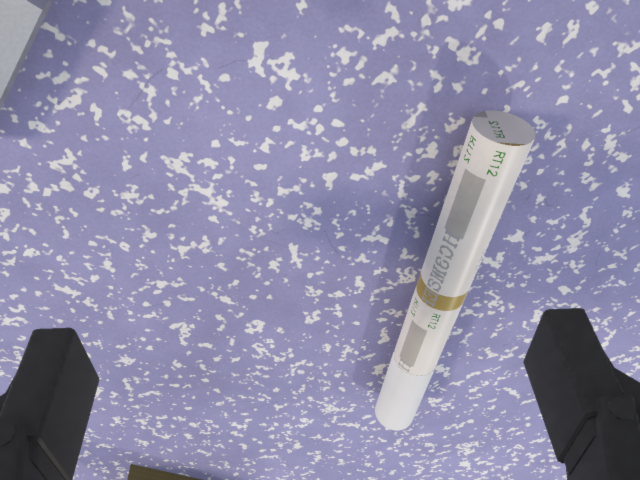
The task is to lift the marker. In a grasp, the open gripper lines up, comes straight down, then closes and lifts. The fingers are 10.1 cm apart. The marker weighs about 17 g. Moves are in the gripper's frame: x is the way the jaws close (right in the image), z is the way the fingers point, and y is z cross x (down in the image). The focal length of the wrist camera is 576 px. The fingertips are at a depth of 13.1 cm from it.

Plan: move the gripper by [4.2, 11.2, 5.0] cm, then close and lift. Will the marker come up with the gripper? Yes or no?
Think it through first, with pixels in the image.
Open fingertips: [294, 404] and [529, 394]
Their height above the table: 0.2 cm
Way in: clear.
The fingers overlap it by 1.4 cm from their tips.
Width at the pads: 1.5 cm
Once gripped, the pads press on it head-on.
Weight: about 17 g
Center of mass: [434, 306], 6.7 cm horizontally from the middle of where it's gripped
The pads can hold that.
Answer: Yes

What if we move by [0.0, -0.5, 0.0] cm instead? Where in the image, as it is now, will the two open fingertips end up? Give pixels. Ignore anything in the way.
[81, 340] and [537, 322]
